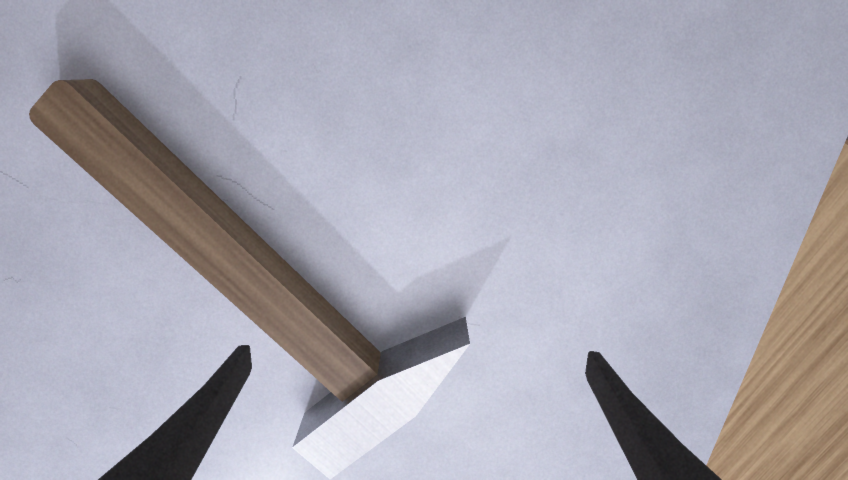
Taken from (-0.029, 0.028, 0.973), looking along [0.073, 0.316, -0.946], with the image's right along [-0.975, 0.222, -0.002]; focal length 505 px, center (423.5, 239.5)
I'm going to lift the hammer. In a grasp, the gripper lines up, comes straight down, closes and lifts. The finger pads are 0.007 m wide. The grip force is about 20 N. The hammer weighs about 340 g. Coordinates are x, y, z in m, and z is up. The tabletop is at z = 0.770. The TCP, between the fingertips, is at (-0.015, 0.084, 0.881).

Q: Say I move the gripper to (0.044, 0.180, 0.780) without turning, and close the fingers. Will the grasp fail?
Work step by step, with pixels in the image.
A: Open fingertips: (269, 437) and (419, 440)
Their height above the table: 0.010 m
Way in: clear.
The fingers overlap it by 0.014 m from their tips.
They meet a corner or a slope.
That's too steep for friction to hold.
Answer: Yes

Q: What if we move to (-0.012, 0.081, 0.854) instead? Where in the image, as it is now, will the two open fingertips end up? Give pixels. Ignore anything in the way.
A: (271, 291) and (542, 296)

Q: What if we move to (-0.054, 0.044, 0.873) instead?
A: (387, 117) and (751, 124)
